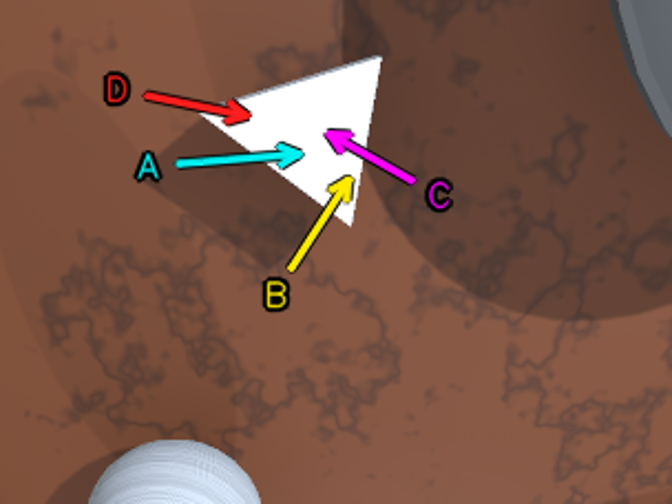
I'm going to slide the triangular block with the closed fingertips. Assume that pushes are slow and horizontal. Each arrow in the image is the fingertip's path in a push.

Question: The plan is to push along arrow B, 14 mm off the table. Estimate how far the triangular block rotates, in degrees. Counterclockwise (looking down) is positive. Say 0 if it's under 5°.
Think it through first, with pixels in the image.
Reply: The push goes from (291, 268) to (348, 179).
In the image, it goes mostly up.
The center of mass is at (313, 129).
The push's line passes right of the center of mass.
Pushing up, right of the center of mass, turns it counterclockwise.
Answer: 38
